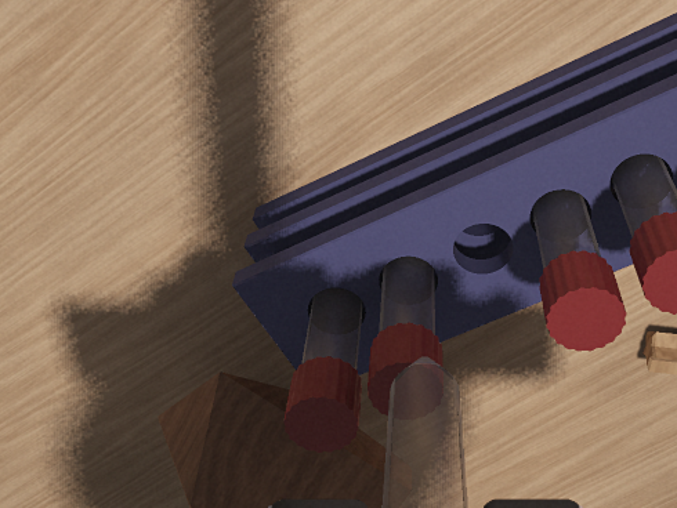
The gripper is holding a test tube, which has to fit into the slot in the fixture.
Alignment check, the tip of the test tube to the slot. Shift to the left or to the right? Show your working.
Tip at [424, 363], slot at [483, 249]
Gap along the axis ≈ 38.1 mm
Pushed straight in, it lands at [424, 231]
Its miss has a component of 57.4 px to the left
Scale that way ≈ 5.25 px/mm
Offset = 57.4 / 5.25 = 10.9 mm
Answer: right
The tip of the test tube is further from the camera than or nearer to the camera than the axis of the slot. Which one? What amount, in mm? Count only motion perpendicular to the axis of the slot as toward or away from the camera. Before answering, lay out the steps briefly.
Tip at [424, 363], slot at [483, 249]
Gap along the axis ≈ 38.1 mm
Pushed straight in, it lands at [424, 231]
Its miss has a component of 20.2 px nearer to the camera
Scale that way ≈ 4.42 px/mm
Offset = 20.2 / 4.42 = 4.6 mm
Answer: nearer, 4.6 mm
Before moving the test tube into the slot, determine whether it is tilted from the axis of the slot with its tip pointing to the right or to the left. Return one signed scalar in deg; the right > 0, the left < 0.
-1
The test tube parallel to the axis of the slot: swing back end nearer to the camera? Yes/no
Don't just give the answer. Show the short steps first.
If it were straight, the test tube would be seen about 40° from end-on
It's seen about 29° from end-on
Its back end leans 40 - 29 = 11° nearer to the camera, so its tip points further from the camera
Answer: no
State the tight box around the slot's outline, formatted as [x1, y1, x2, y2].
[453, 223, 513, 274]
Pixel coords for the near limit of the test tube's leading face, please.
[424, 356]
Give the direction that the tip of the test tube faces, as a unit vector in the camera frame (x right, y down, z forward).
[0.00, -0.30, 0.95]
